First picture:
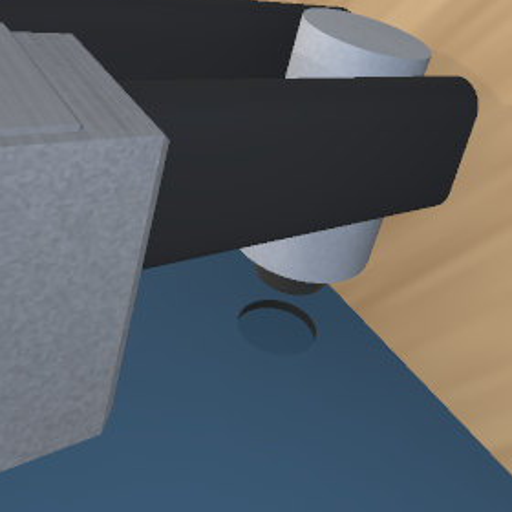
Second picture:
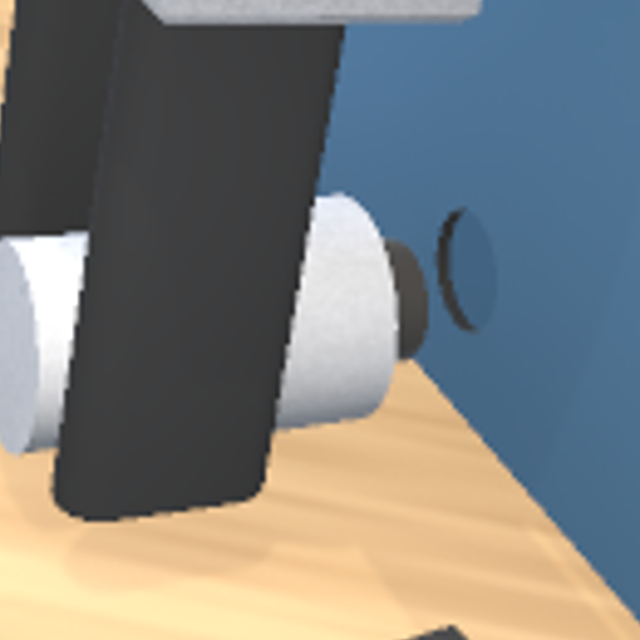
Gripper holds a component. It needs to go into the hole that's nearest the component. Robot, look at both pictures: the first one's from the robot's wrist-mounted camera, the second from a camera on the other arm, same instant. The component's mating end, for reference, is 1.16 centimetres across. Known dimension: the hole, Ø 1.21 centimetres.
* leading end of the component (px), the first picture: (290, 271)
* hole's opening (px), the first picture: (277, 326)
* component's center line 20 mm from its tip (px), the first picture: (328, 154)
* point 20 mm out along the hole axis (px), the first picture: (314, 211)
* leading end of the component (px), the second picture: (401, 299)
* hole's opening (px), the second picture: (466, 270)
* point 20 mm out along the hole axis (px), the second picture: (283, 292)
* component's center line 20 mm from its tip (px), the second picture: (209, 322)
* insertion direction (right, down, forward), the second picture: [0.88, 0.01, 0.47]
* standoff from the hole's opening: 8.2 mm
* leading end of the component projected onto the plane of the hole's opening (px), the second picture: (474, 290)
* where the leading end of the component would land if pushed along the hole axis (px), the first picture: (276, 315)
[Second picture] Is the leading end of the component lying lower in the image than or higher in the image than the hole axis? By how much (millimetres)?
2.0 mm lower
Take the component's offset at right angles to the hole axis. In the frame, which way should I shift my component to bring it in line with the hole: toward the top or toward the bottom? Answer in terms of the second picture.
top
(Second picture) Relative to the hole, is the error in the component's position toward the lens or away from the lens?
Toward the lens
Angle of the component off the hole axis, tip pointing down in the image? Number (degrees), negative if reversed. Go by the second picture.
0
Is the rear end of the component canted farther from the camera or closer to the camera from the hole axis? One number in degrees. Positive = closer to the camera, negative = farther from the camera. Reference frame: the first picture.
0
